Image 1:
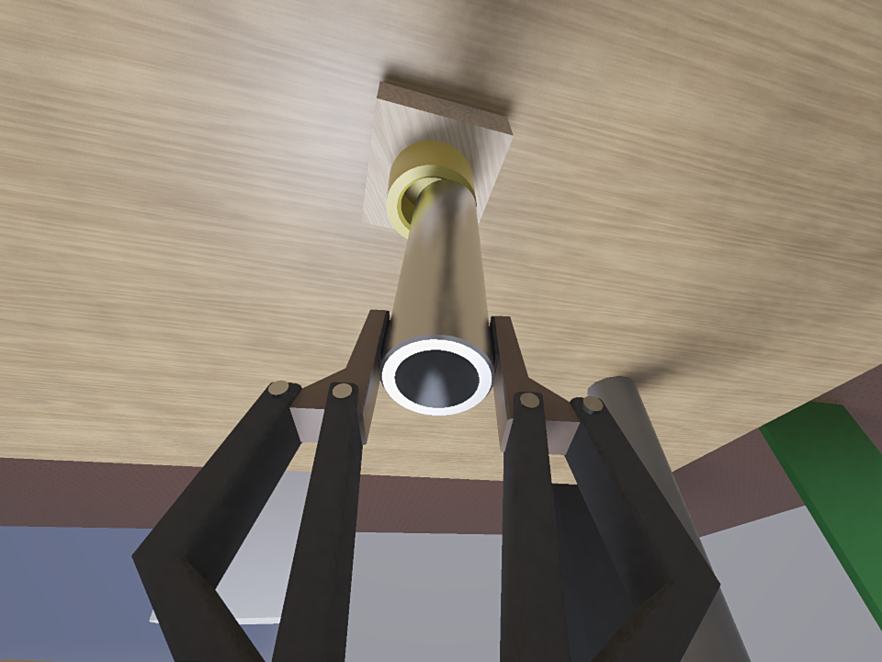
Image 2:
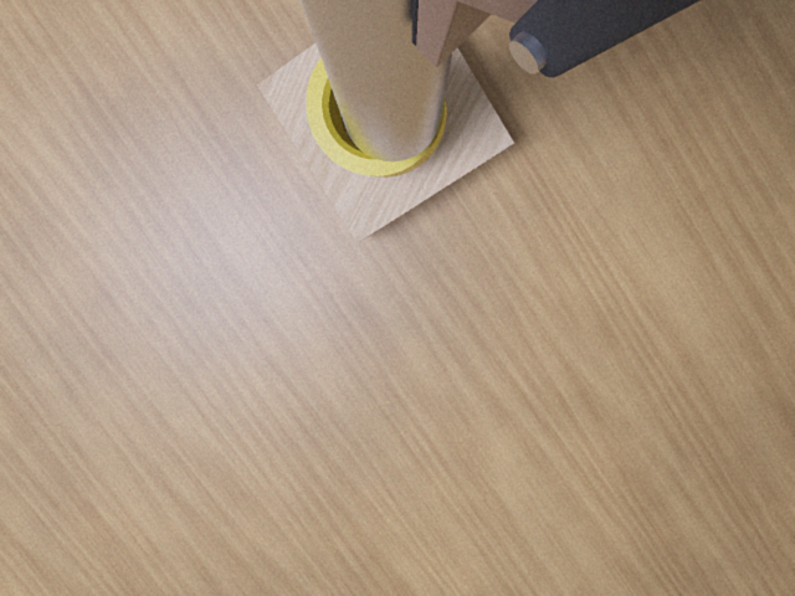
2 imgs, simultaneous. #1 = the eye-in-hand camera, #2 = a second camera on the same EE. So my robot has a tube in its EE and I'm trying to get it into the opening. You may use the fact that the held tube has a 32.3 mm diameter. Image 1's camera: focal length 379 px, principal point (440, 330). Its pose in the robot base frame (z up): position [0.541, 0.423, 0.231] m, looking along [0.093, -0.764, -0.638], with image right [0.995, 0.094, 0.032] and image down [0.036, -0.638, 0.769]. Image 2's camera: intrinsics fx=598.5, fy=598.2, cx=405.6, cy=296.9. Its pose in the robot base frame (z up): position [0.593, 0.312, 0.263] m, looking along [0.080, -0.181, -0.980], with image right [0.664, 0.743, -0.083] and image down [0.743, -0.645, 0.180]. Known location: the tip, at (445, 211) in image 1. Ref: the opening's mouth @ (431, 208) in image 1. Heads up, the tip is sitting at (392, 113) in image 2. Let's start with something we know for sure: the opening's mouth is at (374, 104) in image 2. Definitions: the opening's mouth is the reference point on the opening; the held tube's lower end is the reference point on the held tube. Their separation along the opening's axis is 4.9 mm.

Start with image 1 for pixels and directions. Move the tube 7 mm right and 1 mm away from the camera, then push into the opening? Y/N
No. That move goes the wrong way. Tilt the tube's tail end 3° right and 11° away from the camera, pivoting on its tip. Move the tube 7 mm left and 1 mm away from the camera. Then guide it straight in.
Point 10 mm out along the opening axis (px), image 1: (431, 219)
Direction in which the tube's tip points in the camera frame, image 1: [0.03, -0.64, 0.77]
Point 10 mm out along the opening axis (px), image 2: (370, 100)
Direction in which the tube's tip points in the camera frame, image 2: [0.00, 0.00, 1.00]
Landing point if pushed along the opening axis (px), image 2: (393, 115)
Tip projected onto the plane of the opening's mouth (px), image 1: (445, 205)

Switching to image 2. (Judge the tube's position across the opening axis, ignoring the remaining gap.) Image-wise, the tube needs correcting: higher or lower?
Higher

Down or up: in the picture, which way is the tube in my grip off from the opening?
down
